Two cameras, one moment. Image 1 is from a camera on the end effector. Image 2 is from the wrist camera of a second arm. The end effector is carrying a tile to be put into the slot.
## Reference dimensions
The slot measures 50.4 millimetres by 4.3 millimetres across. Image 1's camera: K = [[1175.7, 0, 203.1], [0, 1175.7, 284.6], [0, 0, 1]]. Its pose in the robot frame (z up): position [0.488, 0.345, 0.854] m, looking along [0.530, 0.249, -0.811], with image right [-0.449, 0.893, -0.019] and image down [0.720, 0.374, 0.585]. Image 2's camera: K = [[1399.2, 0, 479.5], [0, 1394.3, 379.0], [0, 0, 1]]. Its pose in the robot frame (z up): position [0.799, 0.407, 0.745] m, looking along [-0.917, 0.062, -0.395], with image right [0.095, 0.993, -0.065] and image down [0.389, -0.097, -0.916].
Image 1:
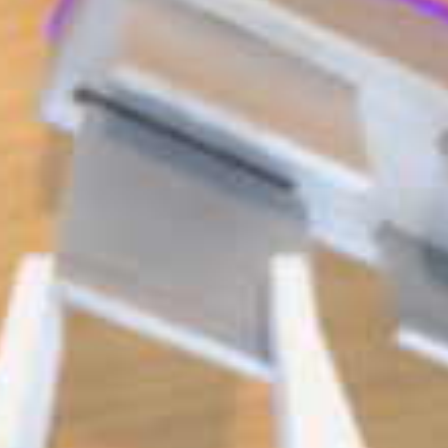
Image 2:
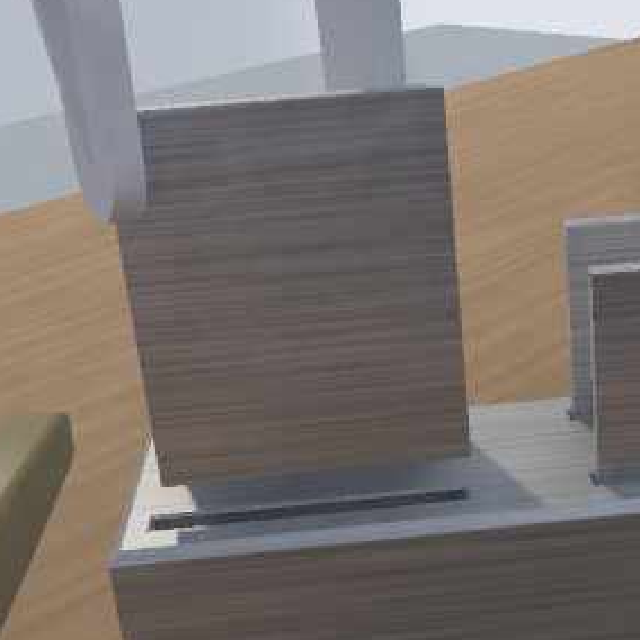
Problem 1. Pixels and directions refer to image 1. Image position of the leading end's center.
(197, 157)

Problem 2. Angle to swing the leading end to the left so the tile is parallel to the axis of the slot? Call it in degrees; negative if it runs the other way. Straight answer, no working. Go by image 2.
0

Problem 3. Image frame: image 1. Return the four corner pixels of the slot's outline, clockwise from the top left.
(78, 86), (297, 185), (287, 200), (70, 103)

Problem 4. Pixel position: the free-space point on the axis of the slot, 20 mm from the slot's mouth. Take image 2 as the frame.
(295, 394)

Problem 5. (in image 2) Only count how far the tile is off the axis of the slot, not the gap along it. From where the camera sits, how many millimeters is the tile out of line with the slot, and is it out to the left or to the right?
2.0 mm, to the right

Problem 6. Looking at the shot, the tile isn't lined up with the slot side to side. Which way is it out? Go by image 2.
Right

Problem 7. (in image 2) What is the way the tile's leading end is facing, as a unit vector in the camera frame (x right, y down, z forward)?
[0.06, 0.92, 0.40]

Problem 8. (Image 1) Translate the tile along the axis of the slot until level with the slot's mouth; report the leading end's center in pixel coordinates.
(197, 143)

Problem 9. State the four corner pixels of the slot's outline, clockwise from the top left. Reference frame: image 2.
(153, 516), (464, 485), (466, 497), (150, 529)

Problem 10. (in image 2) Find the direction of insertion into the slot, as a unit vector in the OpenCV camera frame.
[0.06, 0.92, 0.40]

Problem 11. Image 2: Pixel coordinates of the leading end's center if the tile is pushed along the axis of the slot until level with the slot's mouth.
(322, 501)

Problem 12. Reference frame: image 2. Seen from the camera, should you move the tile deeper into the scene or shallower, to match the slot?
Shallower

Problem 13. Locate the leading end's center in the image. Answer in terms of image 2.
(317, 468)

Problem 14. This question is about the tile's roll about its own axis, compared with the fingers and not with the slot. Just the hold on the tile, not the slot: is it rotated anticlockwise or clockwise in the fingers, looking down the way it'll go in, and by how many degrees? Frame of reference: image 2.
Clockwise, 27°

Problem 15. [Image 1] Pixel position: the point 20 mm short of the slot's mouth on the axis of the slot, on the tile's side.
(183, 195)

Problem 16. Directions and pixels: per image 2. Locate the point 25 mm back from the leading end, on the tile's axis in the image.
(299, 323)

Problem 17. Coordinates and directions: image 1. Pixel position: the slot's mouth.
(186, 145)

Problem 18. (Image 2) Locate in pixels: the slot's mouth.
(309, 507)

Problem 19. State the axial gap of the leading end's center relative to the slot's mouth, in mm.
6.1
